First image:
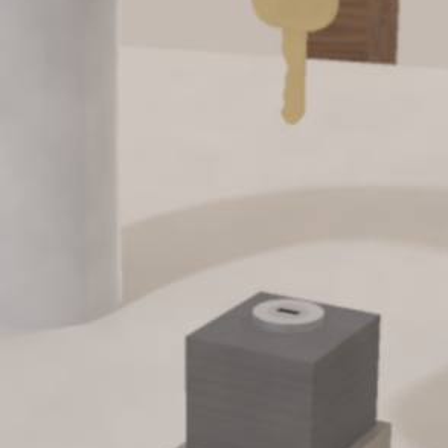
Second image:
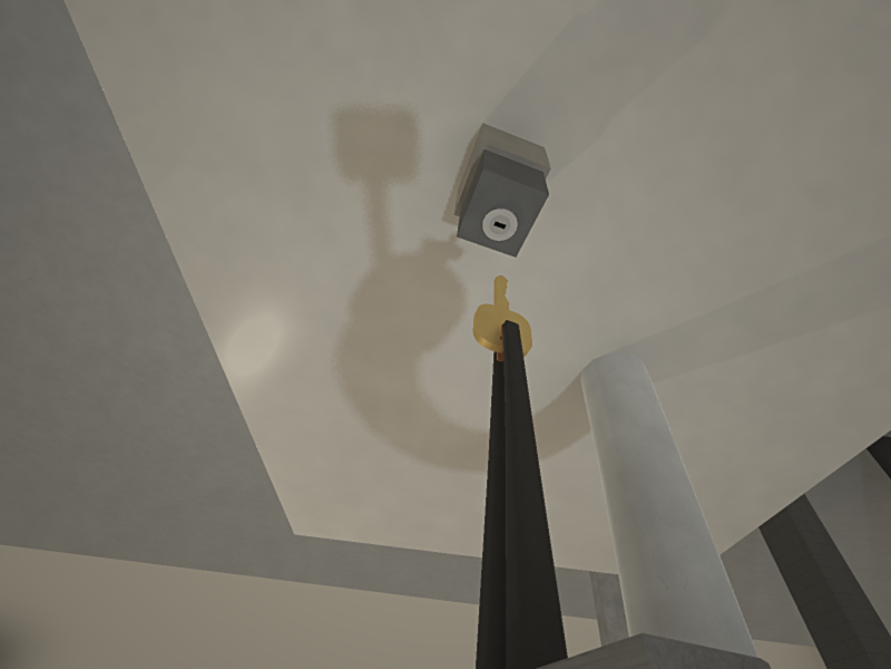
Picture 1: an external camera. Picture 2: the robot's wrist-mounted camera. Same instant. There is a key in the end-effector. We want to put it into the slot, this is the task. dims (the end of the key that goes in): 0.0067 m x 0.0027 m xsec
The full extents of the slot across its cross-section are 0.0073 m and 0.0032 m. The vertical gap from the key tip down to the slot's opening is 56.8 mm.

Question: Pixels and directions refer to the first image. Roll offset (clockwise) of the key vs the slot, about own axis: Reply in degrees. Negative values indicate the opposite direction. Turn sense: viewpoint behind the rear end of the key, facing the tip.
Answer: 0.0
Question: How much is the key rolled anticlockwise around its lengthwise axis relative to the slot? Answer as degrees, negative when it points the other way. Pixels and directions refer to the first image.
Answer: 0.0
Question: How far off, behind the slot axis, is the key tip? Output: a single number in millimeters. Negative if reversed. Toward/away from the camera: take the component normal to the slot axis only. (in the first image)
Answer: 0.0
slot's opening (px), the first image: (288, 311)
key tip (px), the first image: (292, 123)
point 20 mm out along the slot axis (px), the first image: (289, 247)
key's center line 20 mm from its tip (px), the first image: (293, 53)
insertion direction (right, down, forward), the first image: [-0.03, 0.94, 0.35]
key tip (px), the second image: (501, 277)
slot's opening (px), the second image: (499, 225)
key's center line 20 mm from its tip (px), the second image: (501, 301)
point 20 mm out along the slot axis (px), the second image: (500, 241)
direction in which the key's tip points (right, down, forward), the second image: [0.09, -0.65, 0.76]
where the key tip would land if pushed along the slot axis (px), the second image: (499, 225)
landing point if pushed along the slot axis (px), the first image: (288, 311)
